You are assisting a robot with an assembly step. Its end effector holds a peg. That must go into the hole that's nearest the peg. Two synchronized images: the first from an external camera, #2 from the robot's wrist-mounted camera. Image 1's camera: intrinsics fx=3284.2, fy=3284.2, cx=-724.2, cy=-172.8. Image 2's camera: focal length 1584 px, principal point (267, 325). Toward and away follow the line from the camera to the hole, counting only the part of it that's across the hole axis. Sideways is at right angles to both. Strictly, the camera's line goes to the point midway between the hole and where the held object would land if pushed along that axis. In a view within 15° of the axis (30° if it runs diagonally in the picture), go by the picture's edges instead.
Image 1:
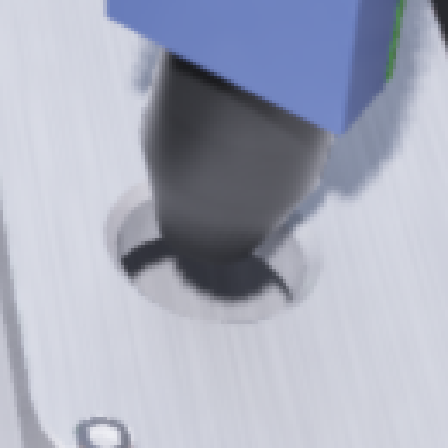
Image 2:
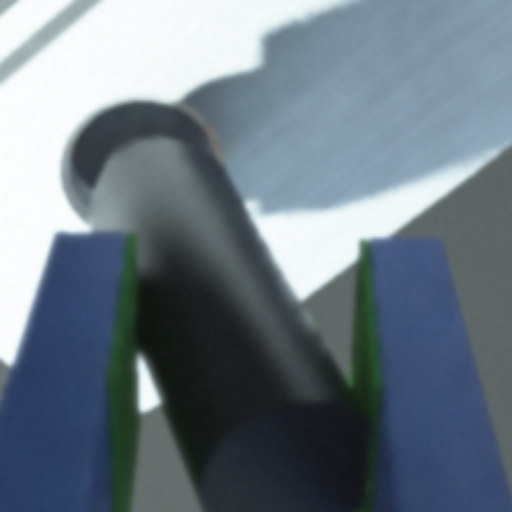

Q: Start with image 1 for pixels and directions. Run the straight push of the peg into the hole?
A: Not yet. Swing the peg's tail end 4 deg left and 9 deg to the near side, pivoting on its leading end. Move the peg 0.8 mm right. Then slide it straight in.
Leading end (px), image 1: (205, 234)
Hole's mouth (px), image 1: (212, 245)
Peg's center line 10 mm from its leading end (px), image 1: (229, 150)
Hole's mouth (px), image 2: (142, 171)
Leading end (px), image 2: (142, 168)
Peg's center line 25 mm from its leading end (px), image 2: (193, 274)
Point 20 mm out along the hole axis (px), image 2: (152, 256)
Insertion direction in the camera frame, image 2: [-0.12, -0.54, 0.83]
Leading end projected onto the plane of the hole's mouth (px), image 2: (142, 164)
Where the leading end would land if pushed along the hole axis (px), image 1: (204, 241)
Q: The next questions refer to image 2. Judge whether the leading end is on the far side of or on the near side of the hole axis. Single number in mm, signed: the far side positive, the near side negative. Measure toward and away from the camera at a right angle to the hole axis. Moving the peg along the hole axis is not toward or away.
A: -0.9
